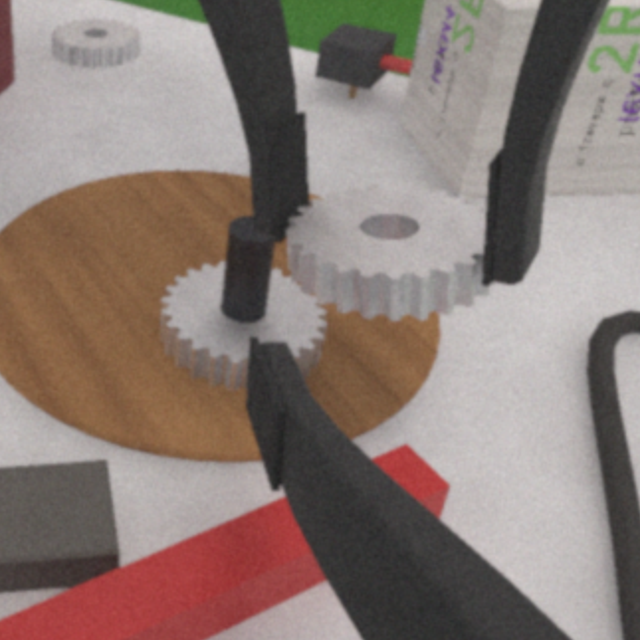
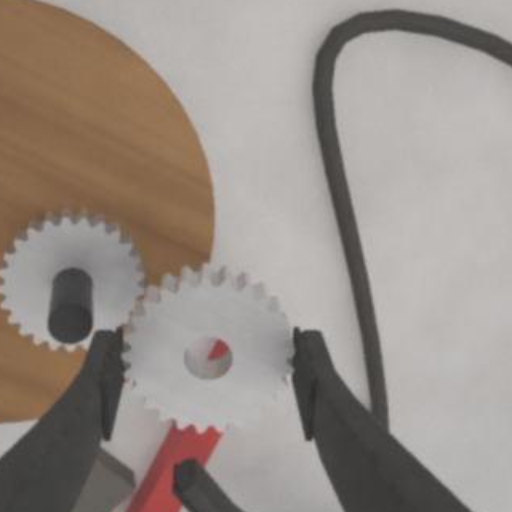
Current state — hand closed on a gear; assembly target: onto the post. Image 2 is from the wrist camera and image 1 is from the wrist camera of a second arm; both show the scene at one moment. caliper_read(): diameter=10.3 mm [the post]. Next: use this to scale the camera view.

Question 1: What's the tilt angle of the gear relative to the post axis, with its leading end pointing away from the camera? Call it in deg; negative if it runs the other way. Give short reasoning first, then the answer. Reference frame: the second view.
If it were straight, the gear would be seen about 30° from end-on
It's seen about 28° from end-on
Its tail end leans 30 - 28 = 2° toward the camera, so its leading end points away from the camera
Answer: 2

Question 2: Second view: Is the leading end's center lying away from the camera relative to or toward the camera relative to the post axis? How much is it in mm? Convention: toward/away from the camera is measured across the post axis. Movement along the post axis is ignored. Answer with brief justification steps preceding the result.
The second view: leading end at (208, 340), post at (70, 324)
The first view: leading end at (389, 265), post at (252, 228)
Let g be the gap along the axis, d the offset away from the second view's camera, and s the offset to the right in the second view
s ≈ 30.0 mm
In the second view it looks 2.9 mm out along the axis: 0.44 g + 0.87 d - 0.21 s = 2.9
In the first view it looks -4.0 mm out along the axis: 0.84 g - 0.51 d - 0.17 s = -4.0
Solving: g = 5.9 mm, d = 7.6 mm
Answer: away, 7.6 mm

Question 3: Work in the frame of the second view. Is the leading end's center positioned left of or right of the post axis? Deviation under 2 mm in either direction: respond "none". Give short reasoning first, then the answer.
Leading end at (208, 340), post at (70, 324)
Gap along the axis ≈ 5.8 mm
Pushed straight on, it lands at (204, 328)
Its miss has a component of 131.0 px right
Scale that way ≈ 4.36 px/mm
Offset = 131.0 / 4.36 = 30.0 mm
Answer: right
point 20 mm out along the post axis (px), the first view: (262, 146)
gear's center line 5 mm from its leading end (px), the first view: (389, 242)
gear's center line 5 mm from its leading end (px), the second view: (208, 350)
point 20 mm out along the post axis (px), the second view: (67, 369)
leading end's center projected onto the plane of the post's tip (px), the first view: (383, 289)
